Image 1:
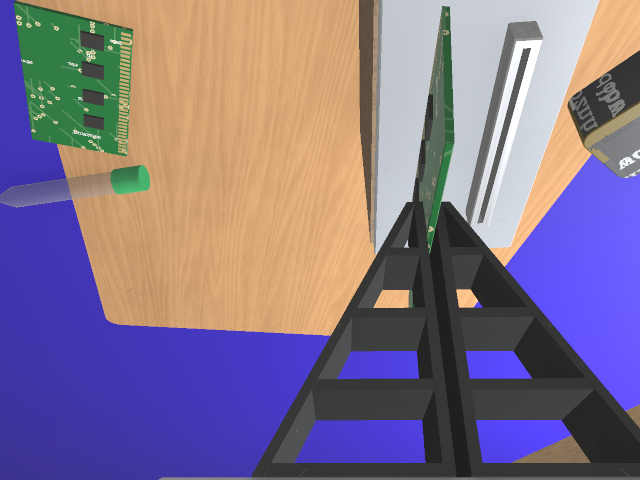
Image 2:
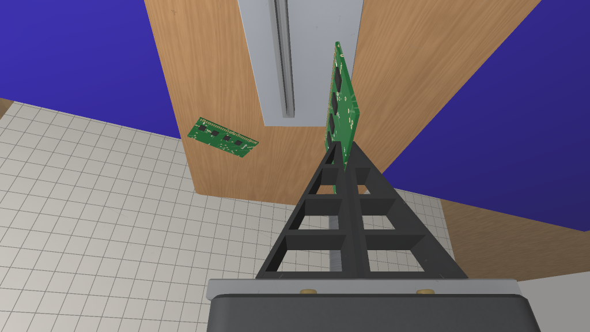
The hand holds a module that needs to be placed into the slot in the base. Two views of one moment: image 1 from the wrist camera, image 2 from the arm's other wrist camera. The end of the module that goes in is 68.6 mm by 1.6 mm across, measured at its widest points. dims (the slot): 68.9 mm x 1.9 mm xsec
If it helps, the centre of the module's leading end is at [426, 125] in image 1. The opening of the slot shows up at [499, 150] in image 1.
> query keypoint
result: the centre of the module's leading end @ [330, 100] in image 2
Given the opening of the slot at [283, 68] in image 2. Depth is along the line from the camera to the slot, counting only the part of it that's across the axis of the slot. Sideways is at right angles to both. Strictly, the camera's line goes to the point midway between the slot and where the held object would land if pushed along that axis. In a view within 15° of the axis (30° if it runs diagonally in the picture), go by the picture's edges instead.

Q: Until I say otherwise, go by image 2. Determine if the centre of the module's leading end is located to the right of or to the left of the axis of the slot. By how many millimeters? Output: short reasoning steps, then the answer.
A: Leading end at [330, 100], slot at [283, 68]
Gap along the axis ≈ 5.5 mm
Pushed straight in, it lands at [330, 92]
Its miss has a component of 47.0 px to the right
Scale that way ≈ 1.98 px/mm
Offset = 47.0 / 1.98 = 23.7 mm
Answer: right, 23.7 mm
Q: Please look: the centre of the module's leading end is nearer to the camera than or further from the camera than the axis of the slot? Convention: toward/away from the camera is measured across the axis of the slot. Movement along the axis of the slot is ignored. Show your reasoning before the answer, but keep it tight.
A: Image 2: leading end at [330, 100], slot at [283, 68]
Image 1: leading end at [426, 125], slot at [499, 150]
Let g be the gap along the axis, d the offset away from image 2's camera, and s the offset to the right in image 2
s ≈ 23.7 mm
In image 2 it looks 13.2 mm out along the axis: 0.65 g + 0.76 d - 0.1 s = 13.2
In image 1 it looks -11.8 mm out along the axis: 0.74 g - 0.61 d - 0.26 s = -11.8
Solving: g = 5.4 mm, d = 15.8 mm
Answer: further
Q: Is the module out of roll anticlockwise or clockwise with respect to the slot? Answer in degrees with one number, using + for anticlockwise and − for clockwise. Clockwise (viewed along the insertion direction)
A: -2
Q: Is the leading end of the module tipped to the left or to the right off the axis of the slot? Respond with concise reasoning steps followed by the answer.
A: Leading end at [330, 100]
30 mm back along its center line: [340, 147]
If it were straight, that would be at [331, 148]
The difference has a component of 8.7 px to the right
At about 2.18 px/mm, that's 8.7 / 2.18 = 4.0 mm
Its back end leans asin(4.0 / 30) = 8° that way, so its leading end points to the left
Answer: left
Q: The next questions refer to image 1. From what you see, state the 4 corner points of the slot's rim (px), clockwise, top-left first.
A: [522, 52], [530, 51], [483, 221], [477, 221]
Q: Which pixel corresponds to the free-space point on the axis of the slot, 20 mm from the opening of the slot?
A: [515, 203]
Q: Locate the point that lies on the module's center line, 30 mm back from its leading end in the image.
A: [426, 216]
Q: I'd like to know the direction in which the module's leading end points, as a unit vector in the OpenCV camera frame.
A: [0.10, -0.82, 0.57]
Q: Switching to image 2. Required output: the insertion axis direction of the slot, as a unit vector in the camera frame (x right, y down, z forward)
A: [0.04, -0.85, 0.53]
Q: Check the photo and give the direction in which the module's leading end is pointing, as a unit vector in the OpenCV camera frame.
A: [-0.09, -0.84, 0.54]
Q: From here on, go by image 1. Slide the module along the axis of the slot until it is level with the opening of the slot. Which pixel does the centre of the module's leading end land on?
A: [423, 111]
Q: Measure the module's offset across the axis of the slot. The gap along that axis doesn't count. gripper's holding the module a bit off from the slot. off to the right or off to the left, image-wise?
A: to the left
